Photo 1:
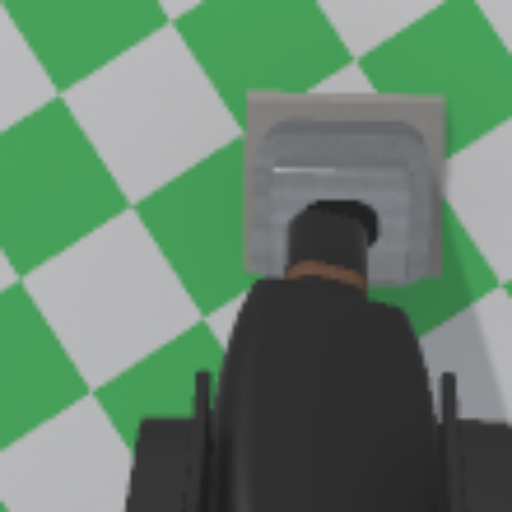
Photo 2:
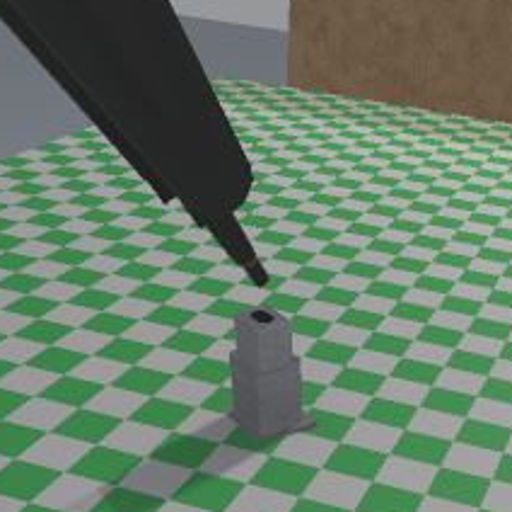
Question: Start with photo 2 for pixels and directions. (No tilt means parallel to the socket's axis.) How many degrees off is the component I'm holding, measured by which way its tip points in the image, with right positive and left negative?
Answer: 24°

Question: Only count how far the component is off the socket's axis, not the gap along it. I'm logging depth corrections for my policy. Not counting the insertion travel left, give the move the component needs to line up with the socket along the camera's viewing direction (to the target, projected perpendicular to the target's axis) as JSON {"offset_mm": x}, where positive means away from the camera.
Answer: {"offset_mm": -1.2}

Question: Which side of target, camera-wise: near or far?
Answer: Far.

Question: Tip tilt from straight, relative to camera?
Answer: 17° away from the camera.

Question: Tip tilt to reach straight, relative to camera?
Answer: 17° toward the camera.

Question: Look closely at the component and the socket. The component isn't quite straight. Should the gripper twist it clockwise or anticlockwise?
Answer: anticlockwise

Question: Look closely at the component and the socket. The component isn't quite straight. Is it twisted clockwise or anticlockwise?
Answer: clockwise

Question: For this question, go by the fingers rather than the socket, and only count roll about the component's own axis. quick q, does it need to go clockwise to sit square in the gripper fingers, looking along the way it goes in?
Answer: no
